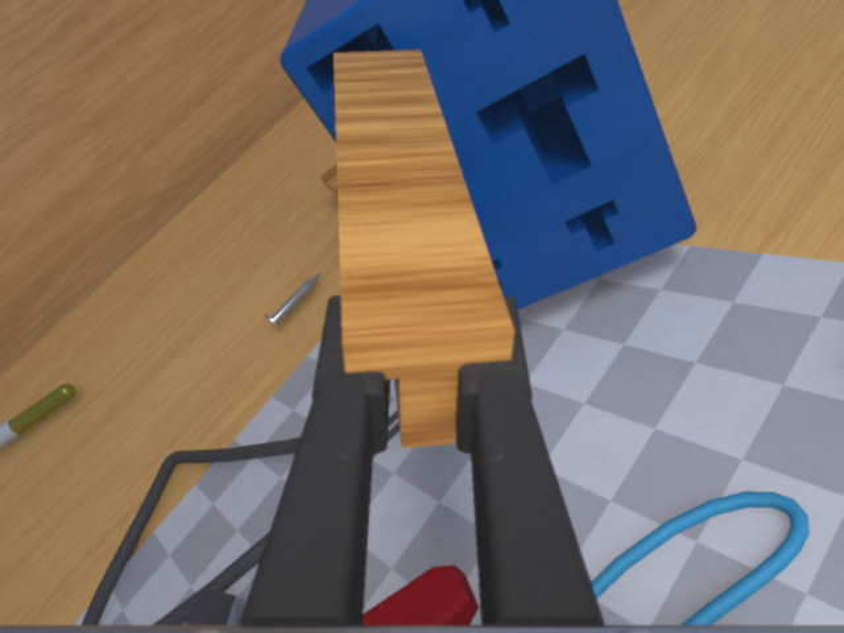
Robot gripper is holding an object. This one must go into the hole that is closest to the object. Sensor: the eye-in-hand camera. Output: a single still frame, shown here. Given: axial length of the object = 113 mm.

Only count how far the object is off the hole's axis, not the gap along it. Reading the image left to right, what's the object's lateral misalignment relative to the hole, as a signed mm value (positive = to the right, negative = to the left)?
+4.2 mm

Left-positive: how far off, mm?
-4.2 mm

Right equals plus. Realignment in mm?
-4.2 mm

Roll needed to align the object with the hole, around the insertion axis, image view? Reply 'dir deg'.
ccw 30

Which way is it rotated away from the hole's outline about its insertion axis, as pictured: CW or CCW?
CW

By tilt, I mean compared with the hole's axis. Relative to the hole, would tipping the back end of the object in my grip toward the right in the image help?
No

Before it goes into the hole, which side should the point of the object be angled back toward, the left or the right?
It should be angled back toward the right.

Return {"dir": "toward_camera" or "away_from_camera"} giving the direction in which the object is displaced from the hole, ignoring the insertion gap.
{"dir": "toward_camera"}

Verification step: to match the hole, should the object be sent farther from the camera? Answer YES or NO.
YES

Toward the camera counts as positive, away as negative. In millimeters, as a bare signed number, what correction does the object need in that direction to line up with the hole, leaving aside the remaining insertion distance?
-1.2
